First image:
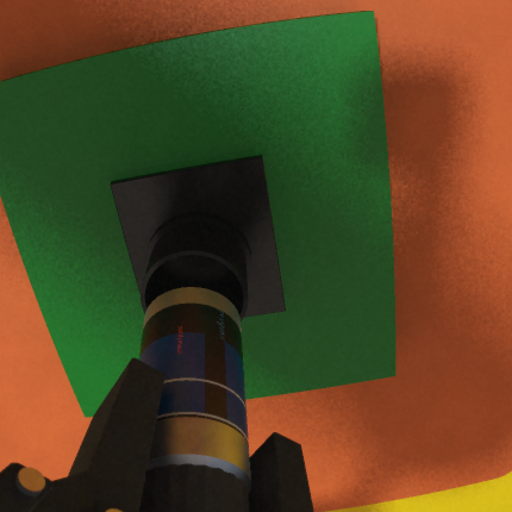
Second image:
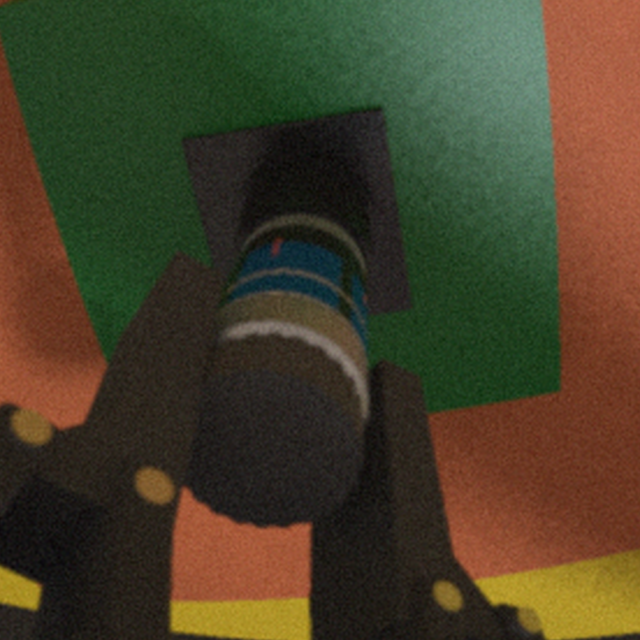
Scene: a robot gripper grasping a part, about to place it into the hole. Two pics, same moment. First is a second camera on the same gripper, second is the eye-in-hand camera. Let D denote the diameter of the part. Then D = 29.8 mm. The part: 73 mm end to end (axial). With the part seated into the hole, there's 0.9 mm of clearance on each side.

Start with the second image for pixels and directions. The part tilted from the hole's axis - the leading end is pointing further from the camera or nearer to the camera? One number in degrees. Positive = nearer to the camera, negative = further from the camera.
-10.2
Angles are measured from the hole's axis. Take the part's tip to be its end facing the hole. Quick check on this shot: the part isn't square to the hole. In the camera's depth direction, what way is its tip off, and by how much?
Away from the camera, 10.2°
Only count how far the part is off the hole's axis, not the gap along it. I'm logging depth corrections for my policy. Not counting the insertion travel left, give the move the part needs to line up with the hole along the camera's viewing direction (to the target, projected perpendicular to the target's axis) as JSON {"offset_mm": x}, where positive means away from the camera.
{"offset_mm": 3}
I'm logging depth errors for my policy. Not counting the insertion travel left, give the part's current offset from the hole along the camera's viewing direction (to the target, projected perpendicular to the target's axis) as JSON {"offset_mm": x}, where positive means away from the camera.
{"offset_mm": -3}
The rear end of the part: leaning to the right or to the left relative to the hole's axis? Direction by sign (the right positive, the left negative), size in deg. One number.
-2.7
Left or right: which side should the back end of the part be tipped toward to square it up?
Right
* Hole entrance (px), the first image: (193, 299)
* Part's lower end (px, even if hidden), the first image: (192, 320)
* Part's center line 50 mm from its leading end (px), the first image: (188, 456)
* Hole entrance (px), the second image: (301, 271)
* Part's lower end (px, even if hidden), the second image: (301, 274)
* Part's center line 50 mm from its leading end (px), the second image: (279, 379)
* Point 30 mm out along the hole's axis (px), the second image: (295, 346)
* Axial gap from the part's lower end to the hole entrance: 7 mm
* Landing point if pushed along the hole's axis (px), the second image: (302, 259)
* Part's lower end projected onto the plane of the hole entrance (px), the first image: (193, 308)
